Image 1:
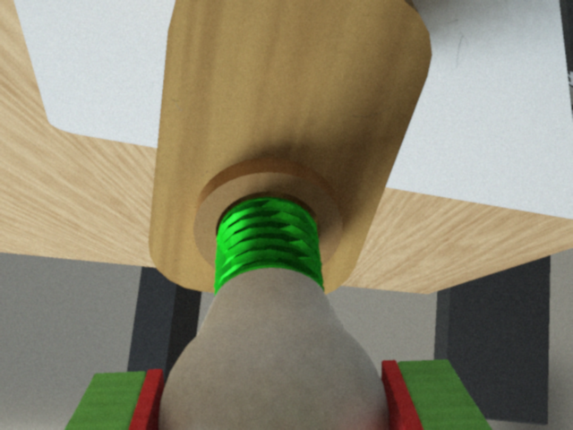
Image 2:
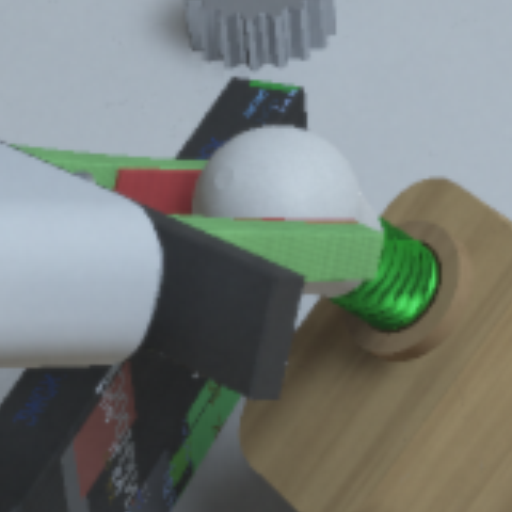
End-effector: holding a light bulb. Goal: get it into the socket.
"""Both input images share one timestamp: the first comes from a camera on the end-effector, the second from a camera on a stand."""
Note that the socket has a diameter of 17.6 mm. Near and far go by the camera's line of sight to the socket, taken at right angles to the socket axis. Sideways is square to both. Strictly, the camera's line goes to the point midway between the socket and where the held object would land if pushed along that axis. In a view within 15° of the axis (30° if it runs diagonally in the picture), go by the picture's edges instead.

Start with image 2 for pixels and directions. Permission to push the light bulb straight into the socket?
Yes. It's lined up and straight, so guide it straight in.

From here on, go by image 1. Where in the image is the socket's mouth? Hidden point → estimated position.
[268, 233]

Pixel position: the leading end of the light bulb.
[267, 233]

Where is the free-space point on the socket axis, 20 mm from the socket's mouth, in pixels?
[271, 324]

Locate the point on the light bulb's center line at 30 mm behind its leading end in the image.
[273, 384]

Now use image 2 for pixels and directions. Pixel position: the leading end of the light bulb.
[400, 286]

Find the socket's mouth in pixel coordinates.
[400, 286]

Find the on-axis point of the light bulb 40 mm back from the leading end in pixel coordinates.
[259, 199]

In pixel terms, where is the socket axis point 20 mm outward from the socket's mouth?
[332, 243]

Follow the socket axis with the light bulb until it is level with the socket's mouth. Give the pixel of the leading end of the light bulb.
[401, 287]

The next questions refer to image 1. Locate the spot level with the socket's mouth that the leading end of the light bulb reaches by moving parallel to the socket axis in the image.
[267, 232]
